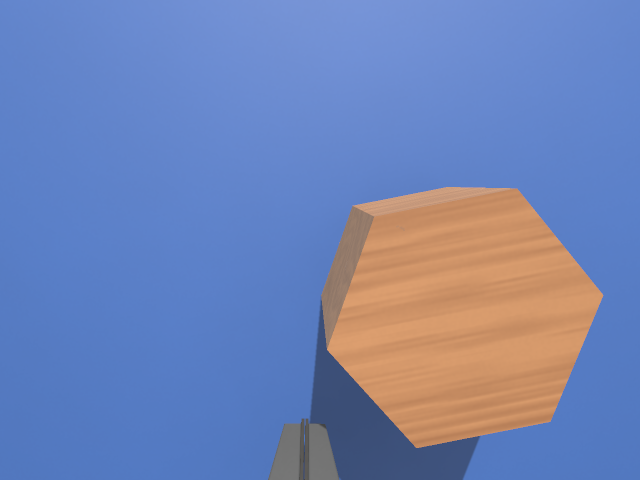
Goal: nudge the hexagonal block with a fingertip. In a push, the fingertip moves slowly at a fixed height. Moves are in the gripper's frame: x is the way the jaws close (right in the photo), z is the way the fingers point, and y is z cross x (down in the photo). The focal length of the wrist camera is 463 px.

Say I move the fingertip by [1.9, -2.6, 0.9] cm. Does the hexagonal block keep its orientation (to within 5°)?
Yes.

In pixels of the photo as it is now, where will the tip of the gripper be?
[386, 337]

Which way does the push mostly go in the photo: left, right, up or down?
up

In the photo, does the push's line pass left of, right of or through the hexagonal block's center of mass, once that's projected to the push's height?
Through it

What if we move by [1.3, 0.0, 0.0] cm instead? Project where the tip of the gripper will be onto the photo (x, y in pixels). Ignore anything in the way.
[359, 444]
